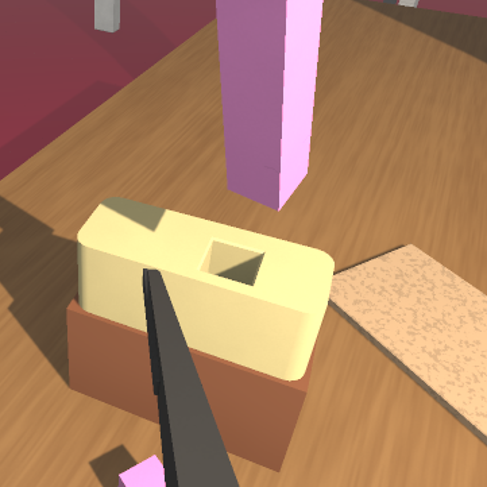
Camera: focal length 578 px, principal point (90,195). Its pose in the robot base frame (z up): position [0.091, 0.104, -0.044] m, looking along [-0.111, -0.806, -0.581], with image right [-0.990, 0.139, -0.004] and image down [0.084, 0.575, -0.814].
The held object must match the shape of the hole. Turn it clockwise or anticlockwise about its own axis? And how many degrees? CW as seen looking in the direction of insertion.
Anticlockwise, 17°
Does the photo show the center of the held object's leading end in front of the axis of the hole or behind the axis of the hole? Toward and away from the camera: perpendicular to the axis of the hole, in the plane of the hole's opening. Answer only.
In front
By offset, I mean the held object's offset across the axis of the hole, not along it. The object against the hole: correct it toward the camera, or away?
away
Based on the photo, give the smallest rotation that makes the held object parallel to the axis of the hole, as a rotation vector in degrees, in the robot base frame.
[11, -14, 0]
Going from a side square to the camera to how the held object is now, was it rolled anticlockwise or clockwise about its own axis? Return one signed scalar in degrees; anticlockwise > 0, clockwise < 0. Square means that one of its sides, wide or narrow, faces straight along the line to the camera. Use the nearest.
-29
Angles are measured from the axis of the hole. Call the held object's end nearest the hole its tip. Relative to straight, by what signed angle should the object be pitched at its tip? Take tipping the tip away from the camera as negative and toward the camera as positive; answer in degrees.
+17°
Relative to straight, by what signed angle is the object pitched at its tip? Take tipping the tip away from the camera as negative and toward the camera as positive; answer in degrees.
-17°
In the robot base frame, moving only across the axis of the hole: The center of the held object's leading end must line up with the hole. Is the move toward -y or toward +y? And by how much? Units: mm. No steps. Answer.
-y, 17 mm
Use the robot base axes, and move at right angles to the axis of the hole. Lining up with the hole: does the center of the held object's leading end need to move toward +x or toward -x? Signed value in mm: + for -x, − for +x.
2
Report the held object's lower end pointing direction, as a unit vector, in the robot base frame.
[-0.24, -0.20, -0.95]
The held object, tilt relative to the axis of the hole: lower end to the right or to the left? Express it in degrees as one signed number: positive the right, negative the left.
7
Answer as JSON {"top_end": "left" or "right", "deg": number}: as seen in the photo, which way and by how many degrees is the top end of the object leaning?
{"top_end": "left", "deg": 7}
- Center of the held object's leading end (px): (267,181)
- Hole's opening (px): (231,260)
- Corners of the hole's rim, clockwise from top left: (213,238), (262,252), (251,284), (199,268)
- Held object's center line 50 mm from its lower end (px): (269,35)
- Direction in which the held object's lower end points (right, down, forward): [0.22, 0.64, 0.74]
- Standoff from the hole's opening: 46 mm
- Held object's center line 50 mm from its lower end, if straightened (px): (303,8)
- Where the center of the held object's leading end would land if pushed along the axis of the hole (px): (243,294)
